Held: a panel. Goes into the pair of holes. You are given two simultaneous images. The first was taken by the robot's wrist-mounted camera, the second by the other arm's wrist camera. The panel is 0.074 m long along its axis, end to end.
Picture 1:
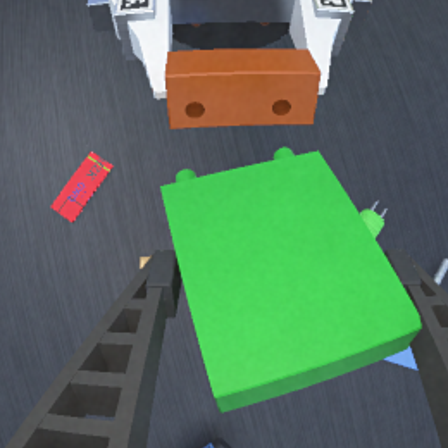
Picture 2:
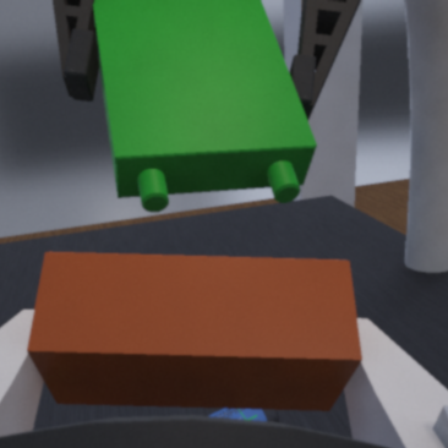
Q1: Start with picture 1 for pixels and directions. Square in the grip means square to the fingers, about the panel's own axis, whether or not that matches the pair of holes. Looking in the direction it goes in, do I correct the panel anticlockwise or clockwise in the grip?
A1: clockwise
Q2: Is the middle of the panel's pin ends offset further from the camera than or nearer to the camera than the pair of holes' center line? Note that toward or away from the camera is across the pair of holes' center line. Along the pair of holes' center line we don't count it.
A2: Further
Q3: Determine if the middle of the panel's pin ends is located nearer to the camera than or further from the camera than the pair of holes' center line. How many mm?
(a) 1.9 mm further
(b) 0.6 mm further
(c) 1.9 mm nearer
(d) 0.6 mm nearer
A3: a
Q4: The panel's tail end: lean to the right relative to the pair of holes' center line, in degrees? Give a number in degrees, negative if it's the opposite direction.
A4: 11
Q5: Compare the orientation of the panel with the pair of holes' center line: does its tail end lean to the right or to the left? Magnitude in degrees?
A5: 11 deg right
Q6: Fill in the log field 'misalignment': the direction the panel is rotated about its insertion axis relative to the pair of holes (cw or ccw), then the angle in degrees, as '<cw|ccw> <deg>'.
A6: ccw 4
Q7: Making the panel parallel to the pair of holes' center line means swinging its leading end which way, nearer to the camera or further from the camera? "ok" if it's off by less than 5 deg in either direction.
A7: ok
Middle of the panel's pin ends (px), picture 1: (234, 164)
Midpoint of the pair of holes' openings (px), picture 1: (238, 108)
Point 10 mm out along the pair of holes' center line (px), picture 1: (241, 122)
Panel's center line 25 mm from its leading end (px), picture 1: (258, 219)
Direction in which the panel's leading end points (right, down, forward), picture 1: [-0.28, -0.75, 0.60]
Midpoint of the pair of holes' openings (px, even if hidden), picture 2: (204, 298)
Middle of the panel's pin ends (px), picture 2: (222, 199)
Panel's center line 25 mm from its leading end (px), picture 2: (204, 129)
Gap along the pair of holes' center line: 30.5 mm
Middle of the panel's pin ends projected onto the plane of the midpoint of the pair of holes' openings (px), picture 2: (223, 305)
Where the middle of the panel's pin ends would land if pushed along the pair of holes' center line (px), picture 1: (228, 114)
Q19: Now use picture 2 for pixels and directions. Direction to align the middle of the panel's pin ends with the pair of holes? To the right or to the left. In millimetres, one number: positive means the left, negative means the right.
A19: 3.9
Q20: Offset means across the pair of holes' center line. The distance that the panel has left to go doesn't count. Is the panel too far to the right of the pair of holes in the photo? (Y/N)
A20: Y
